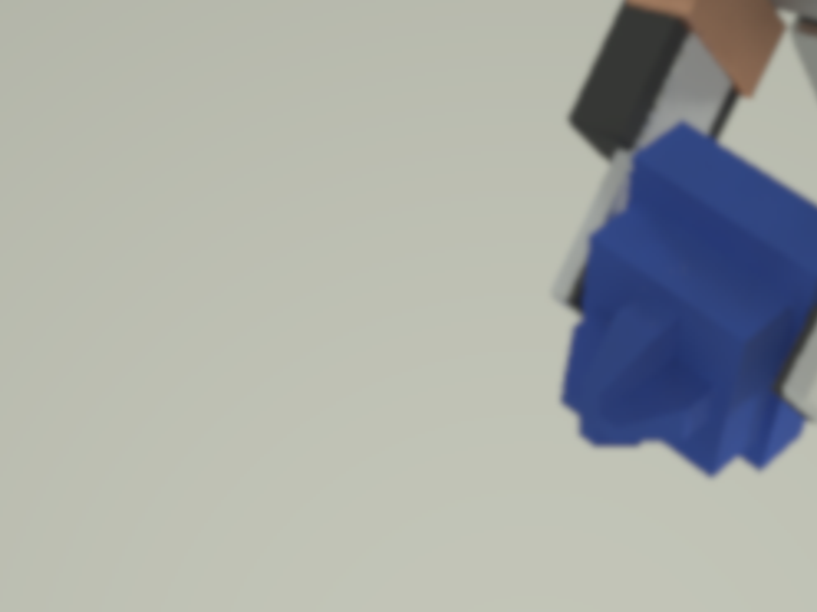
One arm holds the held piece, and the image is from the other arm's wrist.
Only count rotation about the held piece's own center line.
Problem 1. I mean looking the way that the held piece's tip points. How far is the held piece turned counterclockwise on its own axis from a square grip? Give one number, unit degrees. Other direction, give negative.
15

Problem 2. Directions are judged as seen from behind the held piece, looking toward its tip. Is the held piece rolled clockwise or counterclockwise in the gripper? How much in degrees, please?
Counterclockwise, 15 degrees

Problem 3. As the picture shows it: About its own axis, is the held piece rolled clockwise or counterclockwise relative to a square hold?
Clockwise
